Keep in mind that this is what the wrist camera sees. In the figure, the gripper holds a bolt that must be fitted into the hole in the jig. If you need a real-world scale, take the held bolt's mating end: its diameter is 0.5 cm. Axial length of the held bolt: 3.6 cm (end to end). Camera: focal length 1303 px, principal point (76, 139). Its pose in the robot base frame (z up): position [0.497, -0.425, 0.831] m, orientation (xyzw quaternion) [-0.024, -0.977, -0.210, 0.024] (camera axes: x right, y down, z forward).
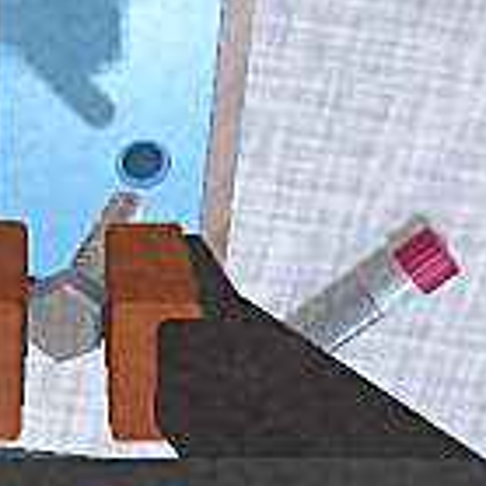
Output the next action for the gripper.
Swing the bolt's tail end 14° right and 11° away from the camera, pivoting on its leading end. Shift the bolt 3.5 mm right and 3.3 mm away from the camera. Then push it straight in.
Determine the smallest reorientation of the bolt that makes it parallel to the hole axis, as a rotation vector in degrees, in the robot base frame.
[-9, -16, 0]
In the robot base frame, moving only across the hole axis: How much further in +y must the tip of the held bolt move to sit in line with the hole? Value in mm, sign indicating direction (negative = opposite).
2.7
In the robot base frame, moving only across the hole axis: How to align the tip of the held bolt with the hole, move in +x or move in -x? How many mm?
-x, 4.0 mm
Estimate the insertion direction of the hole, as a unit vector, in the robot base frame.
[0.00, 0.00, -1.00]
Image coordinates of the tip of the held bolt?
(126, 208)
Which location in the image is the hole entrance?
(143, 164)
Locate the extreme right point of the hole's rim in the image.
(163, 159)
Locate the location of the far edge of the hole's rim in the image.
(147, 182)
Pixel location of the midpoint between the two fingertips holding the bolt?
(66, 281)
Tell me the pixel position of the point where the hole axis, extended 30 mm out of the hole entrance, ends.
(169, 272)
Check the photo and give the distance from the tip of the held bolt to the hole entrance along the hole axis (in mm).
18.2 mm
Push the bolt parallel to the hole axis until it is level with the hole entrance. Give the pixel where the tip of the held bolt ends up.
(114, 148)
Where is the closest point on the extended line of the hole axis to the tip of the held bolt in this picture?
(158, 225)
